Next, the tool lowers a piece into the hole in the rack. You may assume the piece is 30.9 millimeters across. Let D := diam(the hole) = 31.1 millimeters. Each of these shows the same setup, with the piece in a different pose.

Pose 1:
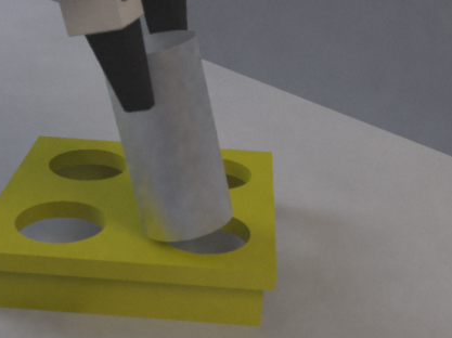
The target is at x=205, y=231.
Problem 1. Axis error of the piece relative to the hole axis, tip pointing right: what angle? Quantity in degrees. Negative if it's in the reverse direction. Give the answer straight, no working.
+15
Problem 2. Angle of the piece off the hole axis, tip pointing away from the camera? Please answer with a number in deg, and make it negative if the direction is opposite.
-3
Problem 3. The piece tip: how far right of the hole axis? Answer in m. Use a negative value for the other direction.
-0.006
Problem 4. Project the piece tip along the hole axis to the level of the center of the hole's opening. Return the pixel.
x=188, y=231

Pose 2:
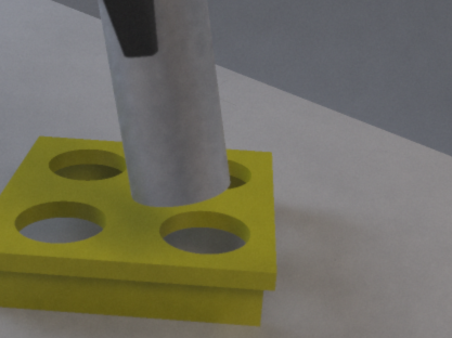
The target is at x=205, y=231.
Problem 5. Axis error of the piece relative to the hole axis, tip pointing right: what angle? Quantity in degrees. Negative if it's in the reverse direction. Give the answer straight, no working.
+10
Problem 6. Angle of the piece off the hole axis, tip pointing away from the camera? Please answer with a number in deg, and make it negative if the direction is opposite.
-5
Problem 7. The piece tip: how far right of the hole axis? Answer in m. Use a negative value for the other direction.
-0.009
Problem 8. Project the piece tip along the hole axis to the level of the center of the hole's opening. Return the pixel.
x=178, y=253

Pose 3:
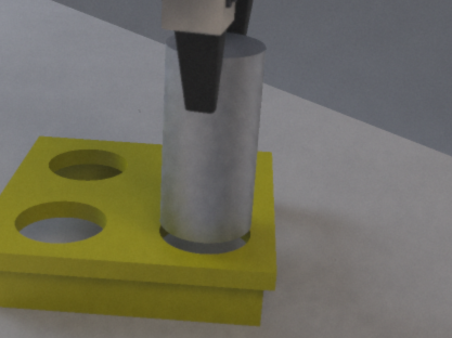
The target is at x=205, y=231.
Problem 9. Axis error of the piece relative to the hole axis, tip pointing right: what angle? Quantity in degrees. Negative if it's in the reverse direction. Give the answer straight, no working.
0
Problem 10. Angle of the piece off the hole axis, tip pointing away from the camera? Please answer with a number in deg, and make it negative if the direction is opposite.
0
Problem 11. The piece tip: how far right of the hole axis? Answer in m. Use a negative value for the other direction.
0.000
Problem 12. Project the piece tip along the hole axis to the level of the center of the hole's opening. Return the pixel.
x=205, y=231

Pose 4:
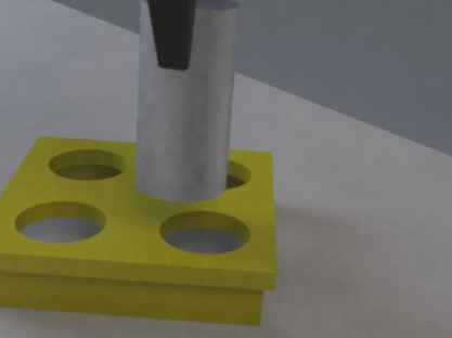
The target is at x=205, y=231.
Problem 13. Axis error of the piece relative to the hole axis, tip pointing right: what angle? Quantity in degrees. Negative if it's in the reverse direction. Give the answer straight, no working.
-1
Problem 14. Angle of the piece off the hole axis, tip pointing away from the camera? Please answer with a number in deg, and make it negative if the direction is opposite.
-4
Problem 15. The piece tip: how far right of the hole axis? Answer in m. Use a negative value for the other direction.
-0.009
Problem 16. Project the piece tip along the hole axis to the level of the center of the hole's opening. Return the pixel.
x=178, y=223

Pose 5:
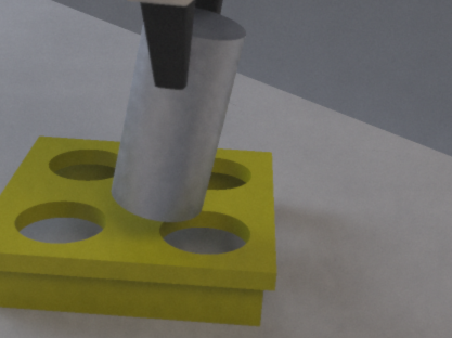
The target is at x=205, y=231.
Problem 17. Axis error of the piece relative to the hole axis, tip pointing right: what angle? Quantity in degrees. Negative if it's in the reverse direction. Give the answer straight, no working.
-10
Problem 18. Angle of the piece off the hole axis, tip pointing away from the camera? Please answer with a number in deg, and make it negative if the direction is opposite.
+3
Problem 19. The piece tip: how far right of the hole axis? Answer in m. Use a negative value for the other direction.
-0.017
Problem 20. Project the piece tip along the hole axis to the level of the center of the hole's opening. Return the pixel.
x=156, y=230

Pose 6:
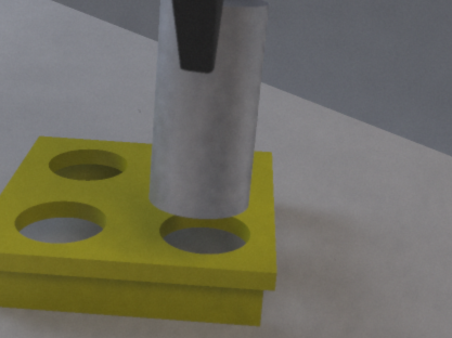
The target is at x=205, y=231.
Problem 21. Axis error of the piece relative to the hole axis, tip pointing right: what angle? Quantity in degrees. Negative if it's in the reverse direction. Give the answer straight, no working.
-1
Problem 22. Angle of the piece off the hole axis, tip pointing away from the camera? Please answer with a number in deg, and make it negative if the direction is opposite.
-5
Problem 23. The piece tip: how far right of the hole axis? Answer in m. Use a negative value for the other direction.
-0.003
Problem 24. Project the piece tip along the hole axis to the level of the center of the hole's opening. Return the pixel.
x=195, y=258

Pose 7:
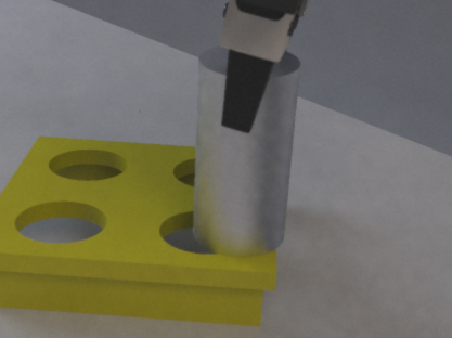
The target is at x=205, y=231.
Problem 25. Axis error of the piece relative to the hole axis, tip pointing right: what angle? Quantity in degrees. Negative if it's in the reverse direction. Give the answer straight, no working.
+1
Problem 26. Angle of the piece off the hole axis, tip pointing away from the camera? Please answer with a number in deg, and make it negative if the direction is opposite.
+3
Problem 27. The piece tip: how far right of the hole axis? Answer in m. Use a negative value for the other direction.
+0.011
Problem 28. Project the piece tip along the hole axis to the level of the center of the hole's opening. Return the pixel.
x=238, y=235

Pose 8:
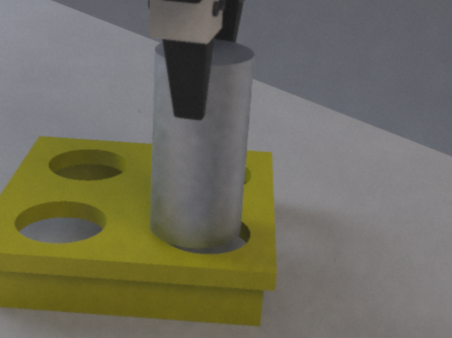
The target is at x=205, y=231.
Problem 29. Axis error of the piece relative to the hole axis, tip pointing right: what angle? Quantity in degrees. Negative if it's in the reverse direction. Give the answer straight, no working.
0
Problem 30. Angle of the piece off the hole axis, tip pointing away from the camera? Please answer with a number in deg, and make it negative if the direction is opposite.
0
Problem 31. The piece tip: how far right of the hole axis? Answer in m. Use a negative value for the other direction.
-0.003
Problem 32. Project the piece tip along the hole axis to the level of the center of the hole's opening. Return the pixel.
x=195, y=229
